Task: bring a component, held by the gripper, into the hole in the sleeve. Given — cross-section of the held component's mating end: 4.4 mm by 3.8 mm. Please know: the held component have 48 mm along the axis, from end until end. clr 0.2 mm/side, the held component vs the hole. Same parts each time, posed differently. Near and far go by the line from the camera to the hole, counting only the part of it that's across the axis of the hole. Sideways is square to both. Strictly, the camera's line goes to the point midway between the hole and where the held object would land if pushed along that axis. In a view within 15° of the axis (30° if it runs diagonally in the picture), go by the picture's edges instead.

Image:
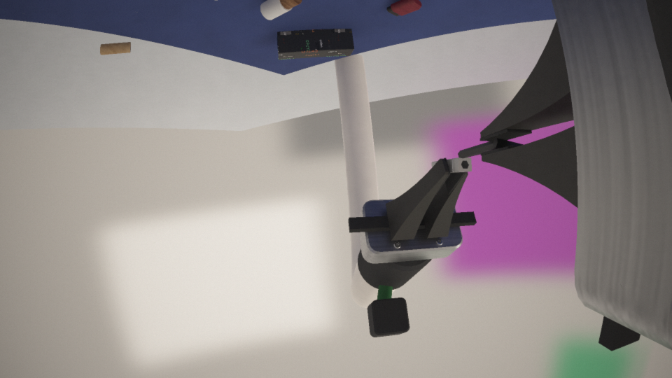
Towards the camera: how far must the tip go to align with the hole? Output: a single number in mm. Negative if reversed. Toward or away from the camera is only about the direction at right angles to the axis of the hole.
-2.8

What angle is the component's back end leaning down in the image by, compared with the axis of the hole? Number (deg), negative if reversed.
-2

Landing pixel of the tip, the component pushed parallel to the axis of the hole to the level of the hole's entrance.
(459, 154)

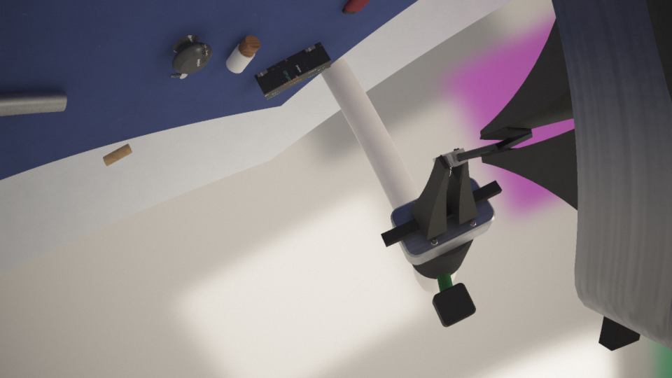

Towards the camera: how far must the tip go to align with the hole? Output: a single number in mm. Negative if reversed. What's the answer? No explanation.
0.1

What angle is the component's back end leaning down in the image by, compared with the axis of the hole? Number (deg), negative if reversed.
0

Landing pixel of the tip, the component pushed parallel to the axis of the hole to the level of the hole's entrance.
(459, 157)

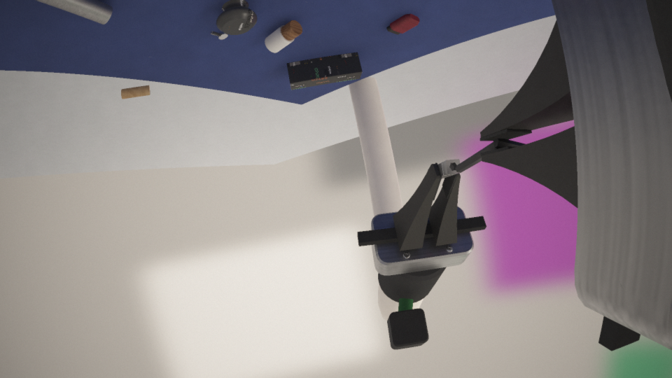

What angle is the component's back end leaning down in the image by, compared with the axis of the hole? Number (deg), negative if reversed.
-5

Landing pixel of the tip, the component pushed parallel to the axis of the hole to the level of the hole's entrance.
(454, 170)

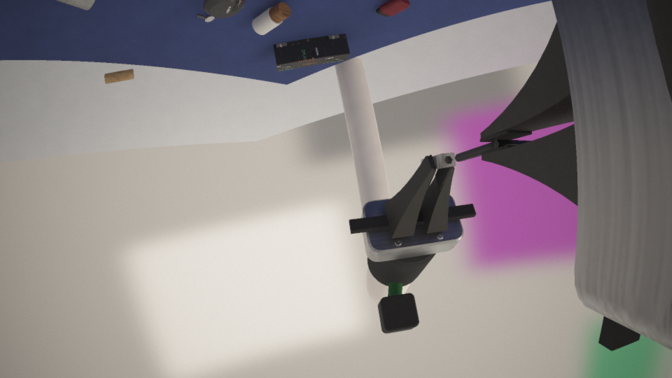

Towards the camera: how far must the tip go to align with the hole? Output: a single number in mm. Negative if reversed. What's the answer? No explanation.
1.6

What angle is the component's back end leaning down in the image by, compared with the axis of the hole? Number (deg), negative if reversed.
-2

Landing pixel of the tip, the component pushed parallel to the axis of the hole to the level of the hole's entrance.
(451, 159)

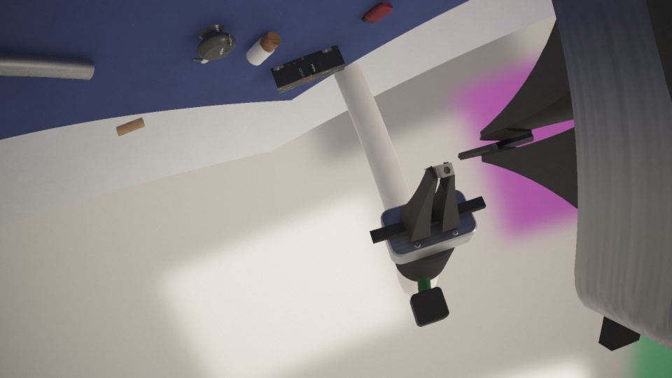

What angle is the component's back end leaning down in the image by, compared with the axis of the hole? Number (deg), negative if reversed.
0

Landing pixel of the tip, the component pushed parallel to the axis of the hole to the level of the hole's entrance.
(446, 159)

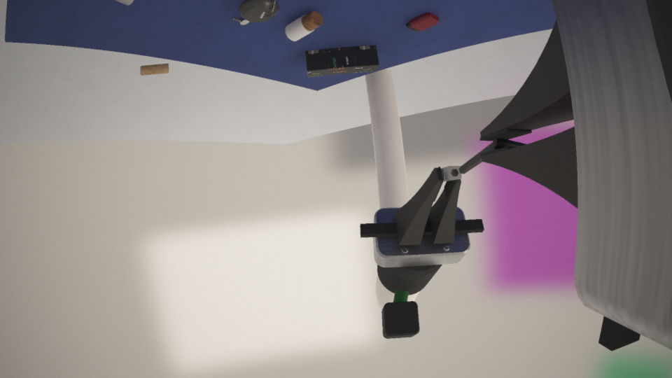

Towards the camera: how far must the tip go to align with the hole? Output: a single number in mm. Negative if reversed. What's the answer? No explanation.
-1.8

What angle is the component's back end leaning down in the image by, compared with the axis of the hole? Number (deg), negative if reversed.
-9

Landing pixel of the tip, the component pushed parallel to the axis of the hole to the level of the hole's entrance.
(451, 172)

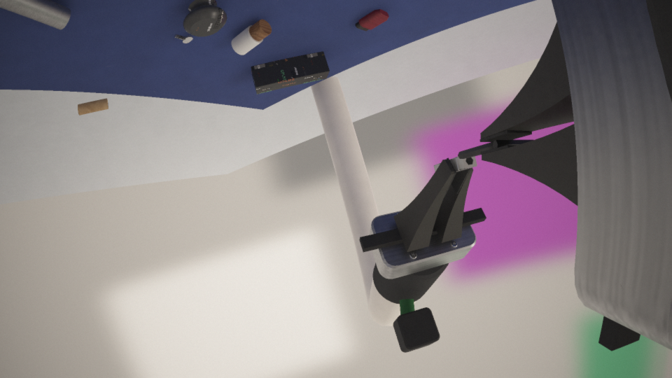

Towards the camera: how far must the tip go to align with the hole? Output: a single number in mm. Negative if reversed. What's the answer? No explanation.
-4.2

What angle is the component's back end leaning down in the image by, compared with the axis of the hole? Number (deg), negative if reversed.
2

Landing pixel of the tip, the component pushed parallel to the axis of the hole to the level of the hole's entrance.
(460, 155)

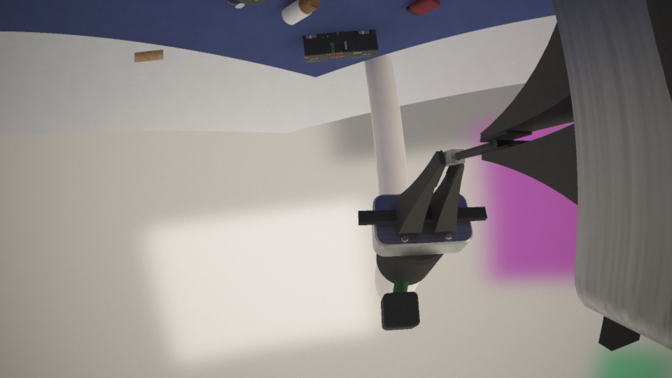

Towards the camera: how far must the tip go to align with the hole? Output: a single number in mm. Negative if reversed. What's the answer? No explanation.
0.0

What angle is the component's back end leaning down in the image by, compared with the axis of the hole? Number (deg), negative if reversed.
0

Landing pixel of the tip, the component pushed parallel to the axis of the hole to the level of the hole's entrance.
(458, 156)
